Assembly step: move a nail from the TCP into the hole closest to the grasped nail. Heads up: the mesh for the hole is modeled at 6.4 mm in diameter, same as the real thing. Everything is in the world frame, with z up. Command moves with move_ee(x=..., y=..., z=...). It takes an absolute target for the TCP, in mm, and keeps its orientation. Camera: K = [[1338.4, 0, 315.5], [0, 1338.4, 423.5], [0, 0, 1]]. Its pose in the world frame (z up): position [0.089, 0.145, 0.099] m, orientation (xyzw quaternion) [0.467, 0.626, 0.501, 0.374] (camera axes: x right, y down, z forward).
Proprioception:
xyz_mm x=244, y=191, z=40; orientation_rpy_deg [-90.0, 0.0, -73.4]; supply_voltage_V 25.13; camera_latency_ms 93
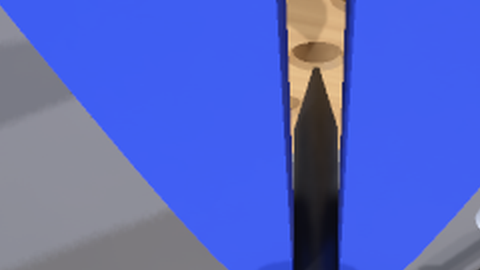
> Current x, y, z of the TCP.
x=244, y=191, z=40
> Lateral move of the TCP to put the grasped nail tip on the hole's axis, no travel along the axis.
move_ee(x=246, y=192, z=40)
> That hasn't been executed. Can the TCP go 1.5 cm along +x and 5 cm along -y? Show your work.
Now at x=244, y=191, z=40
Move by x=15, y=-50, z=0
x: 244 + 15 = 259
y: 191 - 50 = 141
z: 40 + 0 = 40
Answer: move_ee(x=259, y=141, z=40)
